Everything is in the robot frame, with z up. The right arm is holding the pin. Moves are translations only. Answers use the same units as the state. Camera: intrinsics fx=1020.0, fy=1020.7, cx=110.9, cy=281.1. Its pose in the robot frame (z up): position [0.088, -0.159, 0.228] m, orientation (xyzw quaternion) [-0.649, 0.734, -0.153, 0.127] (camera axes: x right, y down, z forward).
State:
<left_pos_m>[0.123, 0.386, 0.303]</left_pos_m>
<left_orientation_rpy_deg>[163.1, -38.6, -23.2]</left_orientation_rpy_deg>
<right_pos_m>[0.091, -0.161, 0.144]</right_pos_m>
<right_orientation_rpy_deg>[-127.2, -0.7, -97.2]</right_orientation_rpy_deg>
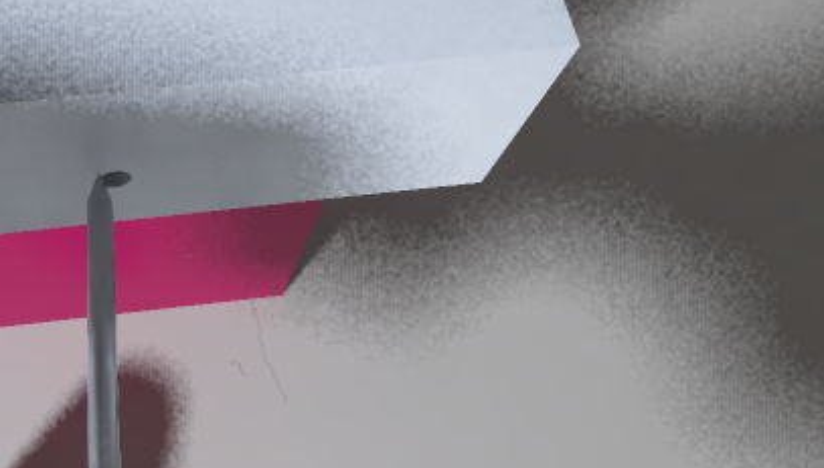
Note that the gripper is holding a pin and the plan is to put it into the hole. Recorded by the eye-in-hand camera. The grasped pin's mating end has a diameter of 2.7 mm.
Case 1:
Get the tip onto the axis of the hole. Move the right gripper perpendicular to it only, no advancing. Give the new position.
[0.091, -0.163, 0.142]

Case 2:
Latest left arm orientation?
[163.1, -38.6, -23.2]
